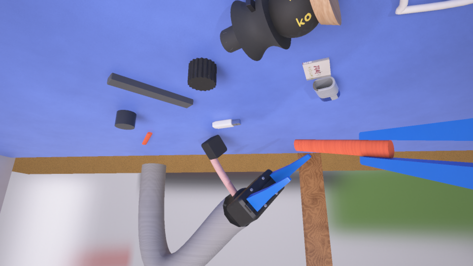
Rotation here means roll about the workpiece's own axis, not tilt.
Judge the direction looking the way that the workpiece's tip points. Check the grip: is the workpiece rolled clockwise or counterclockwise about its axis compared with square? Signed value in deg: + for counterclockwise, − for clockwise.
7

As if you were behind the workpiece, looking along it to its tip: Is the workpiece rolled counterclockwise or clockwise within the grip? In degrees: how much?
Counterclockwise, 7°
